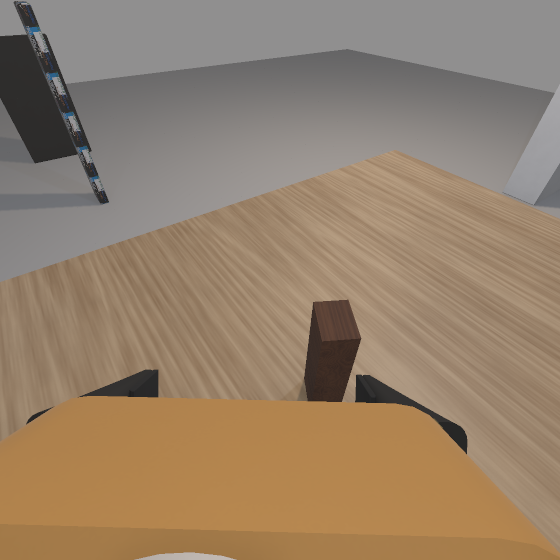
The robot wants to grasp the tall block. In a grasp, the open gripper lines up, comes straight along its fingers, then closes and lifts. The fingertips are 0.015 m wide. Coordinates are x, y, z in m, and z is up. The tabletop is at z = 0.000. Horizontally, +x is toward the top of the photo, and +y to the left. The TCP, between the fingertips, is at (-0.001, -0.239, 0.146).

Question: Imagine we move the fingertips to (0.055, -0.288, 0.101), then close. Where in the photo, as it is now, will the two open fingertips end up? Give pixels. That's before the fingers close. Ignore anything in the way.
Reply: (275, 341) and (405, 344)

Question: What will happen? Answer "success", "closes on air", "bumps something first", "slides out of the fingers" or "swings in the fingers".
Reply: success

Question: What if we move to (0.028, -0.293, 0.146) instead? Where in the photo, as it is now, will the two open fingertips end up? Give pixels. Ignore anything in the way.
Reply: (284, 332) and (454, 336)

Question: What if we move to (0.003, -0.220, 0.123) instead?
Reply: (134, 402) and (307, 406)
